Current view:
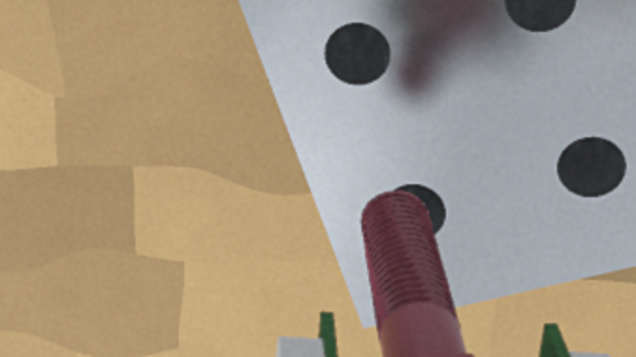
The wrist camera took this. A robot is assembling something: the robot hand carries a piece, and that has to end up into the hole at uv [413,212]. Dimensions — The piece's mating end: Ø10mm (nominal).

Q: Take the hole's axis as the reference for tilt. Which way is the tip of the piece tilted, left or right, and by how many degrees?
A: Left, 9 degrees

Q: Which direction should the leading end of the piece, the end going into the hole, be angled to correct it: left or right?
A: right

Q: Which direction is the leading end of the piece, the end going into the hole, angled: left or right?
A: left

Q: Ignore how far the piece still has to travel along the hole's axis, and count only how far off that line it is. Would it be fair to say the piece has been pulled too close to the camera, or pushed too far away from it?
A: pulled

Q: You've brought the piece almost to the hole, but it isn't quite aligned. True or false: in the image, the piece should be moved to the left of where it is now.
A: False
